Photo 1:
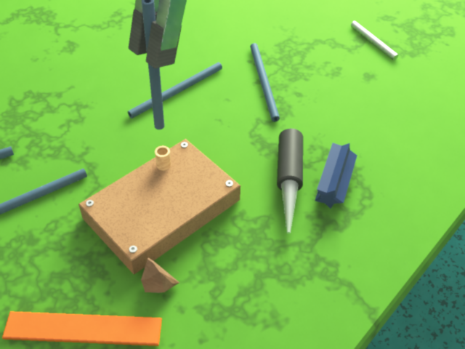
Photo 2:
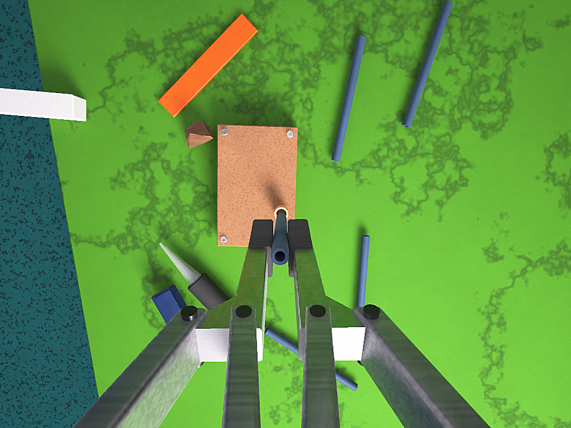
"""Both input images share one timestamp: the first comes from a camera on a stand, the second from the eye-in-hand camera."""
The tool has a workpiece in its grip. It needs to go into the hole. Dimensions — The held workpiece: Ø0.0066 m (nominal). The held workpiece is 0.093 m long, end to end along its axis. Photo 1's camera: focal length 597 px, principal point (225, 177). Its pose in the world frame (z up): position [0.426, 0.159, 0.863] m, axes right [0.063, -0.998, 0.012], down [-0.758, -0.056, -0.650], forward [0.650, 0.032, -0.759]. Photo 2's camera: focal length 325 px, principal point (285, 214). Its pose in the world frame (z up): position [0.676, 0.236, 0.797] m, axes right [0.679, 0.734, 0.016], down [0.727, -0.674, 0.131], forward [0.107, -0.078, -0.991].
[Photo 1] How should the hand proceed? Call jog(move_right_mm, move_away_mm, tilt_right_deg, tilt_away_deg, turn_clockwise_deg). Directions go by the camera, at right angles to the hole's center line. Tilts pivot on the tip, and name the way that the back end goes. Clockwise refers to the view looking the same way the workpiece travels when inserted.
jog(0.2, 0.2, 0, 0, 0)
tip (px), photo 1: (159, 126)
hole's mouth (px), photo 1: (162, 151)
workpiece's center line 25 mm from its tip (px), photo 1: (156, 97)
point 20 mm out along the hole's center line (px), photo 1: (160, 130)
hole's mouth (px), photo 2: (281, 214)
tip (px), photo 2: (281, 218)
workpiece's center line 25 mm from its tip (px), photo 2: (281, 225)
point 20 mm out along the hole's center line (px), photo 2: (281, 218)
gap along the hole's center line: 24.0 mm
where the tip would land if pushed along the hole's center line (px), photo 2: (281, 213)
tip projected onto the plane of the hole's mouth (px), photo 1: (162, 151)
